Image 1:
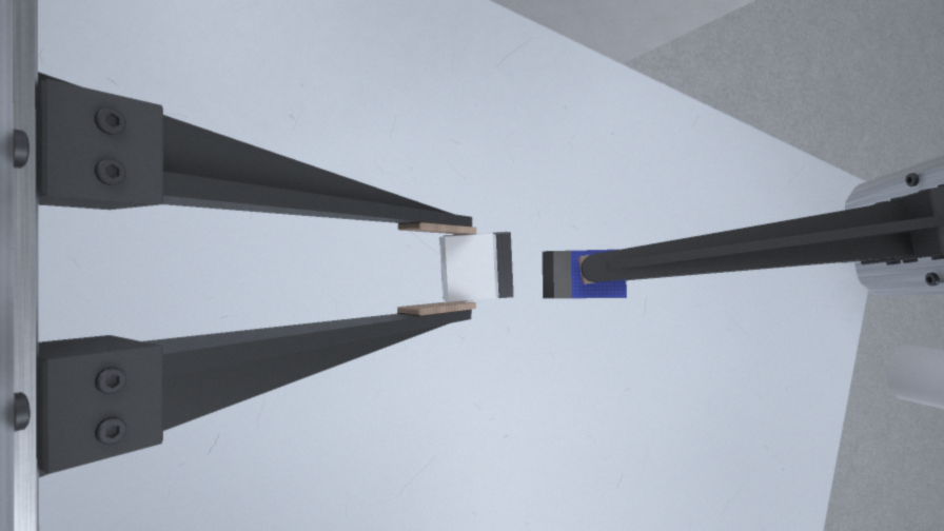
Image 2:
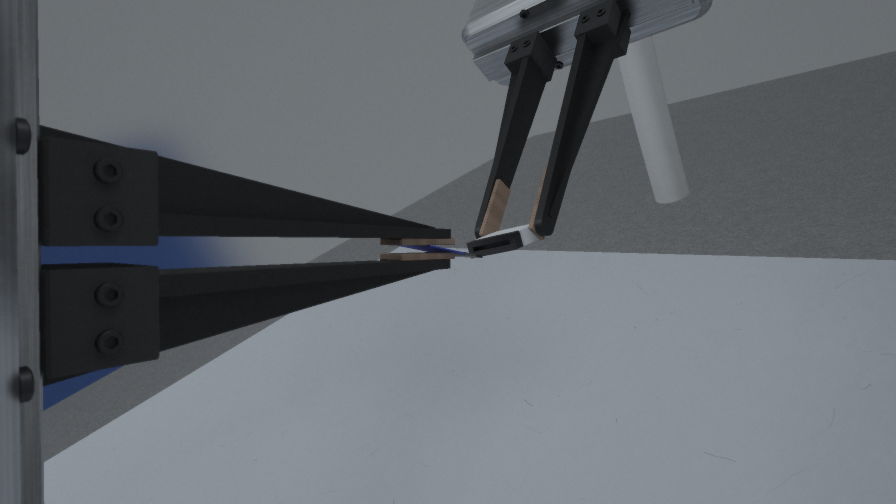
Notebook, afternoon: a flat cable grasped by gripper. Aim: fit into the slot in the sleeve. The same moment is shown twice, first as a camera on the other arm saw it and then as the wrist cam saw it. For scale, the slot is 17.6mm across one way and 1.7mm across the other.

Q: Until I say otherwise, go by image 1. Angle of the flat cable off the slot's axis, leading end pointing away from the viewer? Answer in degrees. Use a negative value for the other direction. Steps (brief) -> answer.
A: Leading end at (542, 274)
10 mm back along its center line: (571, 274)
If it were straight, that would be at (569, 272)
The difference has a component of 3.5 px toward the viewer
At about 0.96 px/mm, that's 3.5 / 0.96 = 3.6 mm
Its rear end leans asin(3.6 / 10) = 21° that way, so its leading end points away from the viewer
So: 21
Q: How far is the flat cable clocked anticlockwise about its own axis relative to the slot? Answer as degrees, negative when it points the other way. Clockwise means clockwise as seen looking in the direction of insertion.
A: -11
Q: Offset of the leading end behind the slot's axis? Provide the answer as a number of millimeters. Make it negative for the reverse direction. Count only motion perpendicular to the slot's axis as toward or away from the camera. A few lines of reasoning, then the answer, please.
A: Image 1: leading end at (542, 274), slot at (510, 264)
Image 2: leading end at (465, 256), slot at (490, 246)
Let g be the gap along the axis, d the offset away from image 1's camera, and s the offset downward in image 1
s ≈ 4.6 mm
In image 1 it looks 11.1 mm out along the axis: 0.97 g - 0.23 d = 11.1
In image 2 it looks -0.4 mm across the axis (down is positive): 0.96 d - 0.28 s = -0.4
Solving: g = 11.7 mm, d = 0.9 mm
So: 0.9
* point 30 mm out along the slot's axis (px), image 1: (592, 258)
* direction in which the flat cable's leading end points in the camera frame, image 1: [-0.98, 0.02, 0.22]
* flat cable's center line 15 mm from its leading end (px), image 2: (438, 250)
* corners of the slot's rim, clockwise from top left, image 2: (472, 247), (508, 240), (510, 244), (473, 251)
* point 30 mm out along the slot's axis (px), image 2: (445, 265)
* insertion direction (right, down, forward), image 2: [0.59, -0.23, 0.77]
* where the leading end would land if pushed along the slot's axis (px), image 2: (481, 249)
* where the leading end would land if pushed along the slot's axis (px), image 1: (510, 277)
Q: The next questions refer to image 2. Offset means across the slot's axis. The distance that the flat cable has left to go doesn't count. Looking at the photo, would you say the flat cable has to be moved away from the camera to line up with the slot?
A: No
